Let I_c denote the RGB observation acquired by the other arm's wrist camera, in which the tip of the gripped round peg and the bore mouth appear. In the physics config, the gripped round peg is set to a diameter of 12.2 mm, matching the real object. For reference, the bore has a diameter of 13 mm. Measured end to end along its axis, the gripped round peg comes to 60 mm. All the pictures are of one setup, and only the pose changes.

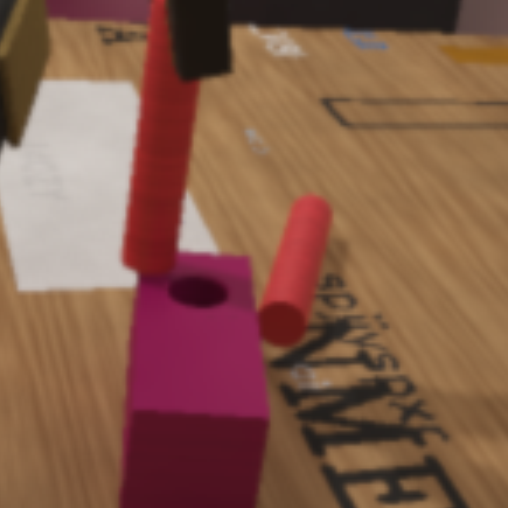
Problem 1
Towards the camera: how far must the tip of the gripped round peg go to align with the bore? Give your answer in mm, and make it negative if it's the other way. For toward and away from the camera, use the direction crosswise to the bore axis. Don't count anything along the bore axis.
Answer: +6.2
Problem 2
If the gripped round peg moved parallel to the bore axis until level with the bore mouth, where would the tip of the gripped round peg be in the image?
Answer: (147, 269)

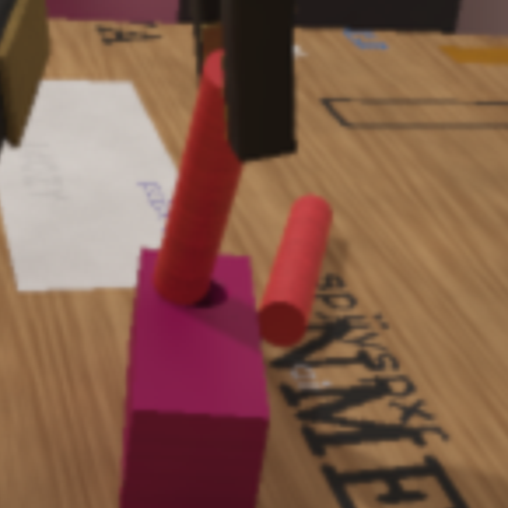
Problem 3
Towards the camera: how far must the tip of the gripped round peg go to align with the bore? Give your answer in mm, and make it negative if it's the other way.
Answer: -1.4
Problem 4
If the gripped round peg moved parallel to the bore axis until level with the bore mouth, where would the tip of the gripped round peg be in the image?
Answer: (179, 291)

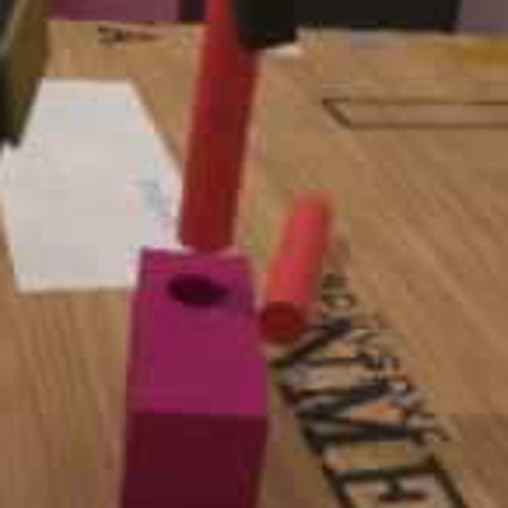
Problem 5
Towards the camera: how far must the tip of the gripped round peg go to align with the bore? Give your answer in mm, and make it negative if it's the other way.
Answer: +0.1
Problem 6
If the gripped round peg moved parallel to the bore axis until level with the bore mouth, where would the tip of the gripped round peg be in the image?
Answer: (197, 289)

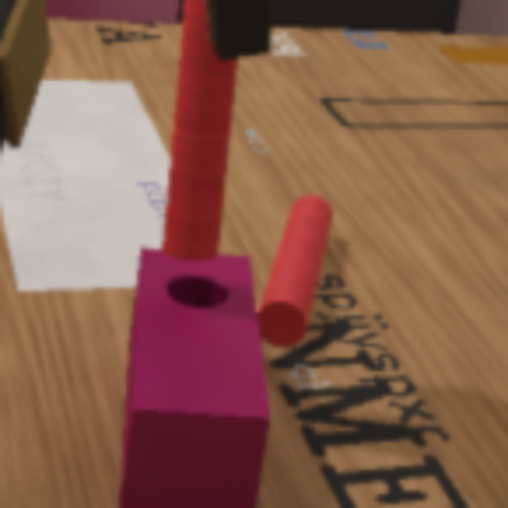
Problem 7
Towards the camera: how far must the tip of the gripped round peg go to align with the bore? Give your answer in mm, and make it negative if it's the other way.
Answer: -0.6
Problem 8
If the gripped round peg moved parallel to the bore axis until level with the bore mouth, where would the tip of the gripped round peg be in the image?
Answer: (184, 290)

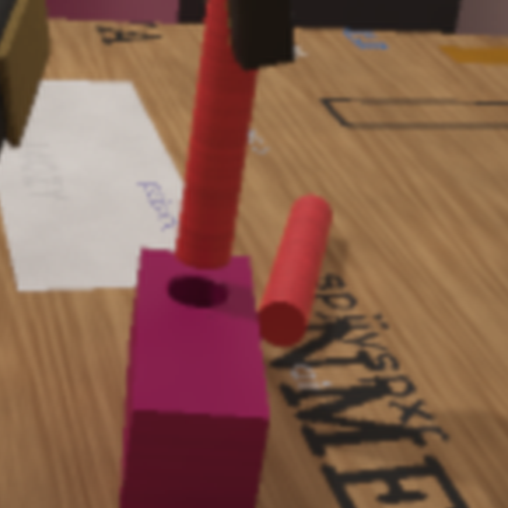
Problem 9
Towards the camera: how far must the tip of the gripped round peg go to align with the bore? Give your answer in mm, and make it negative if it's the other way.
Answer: 0.0
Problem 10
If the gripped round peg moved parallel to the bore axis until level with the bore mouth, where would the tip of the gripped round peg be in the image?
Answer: (197, 290)

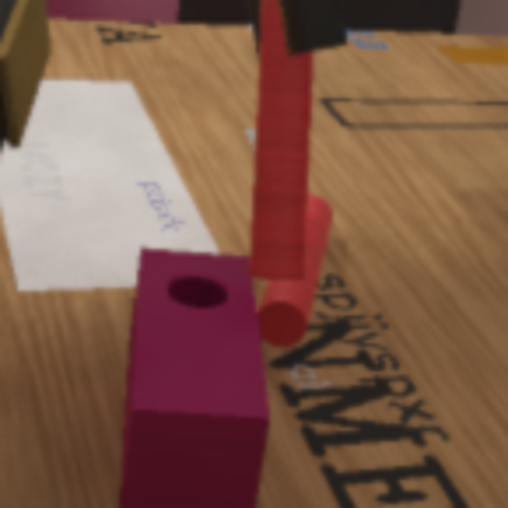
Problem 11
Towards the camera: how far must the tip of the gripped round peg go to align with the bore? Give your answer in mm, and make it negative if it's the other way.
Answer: +4.3
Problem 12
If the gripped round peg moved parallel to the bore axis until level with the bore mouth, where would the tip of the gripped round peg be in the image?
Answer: (274, 291)

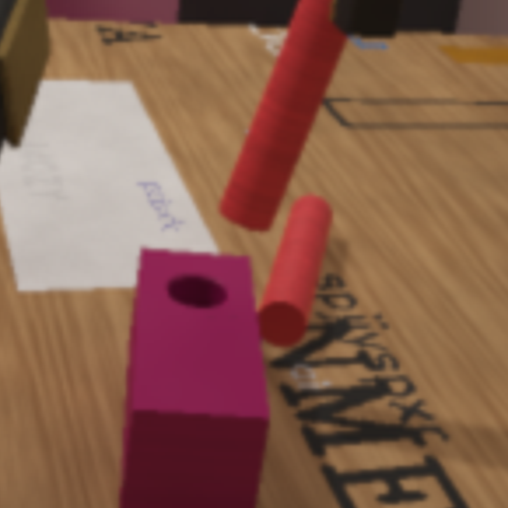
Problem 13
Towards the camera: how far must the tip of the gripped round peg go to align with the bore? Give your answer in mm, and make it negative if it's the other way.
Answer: +2.3
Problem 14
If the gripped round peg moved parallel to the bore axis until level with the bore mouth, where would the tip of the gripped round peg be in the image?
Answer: (234, 289)

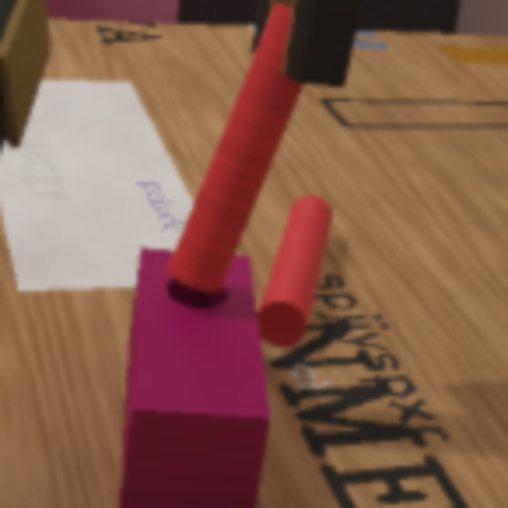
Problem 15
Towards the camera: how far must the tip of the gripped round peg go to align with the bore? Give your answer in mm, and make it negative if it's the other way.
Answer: -3.1
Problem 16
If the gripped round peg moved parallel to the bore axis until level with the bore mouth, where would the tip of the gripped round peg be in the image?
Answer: (191, 297)
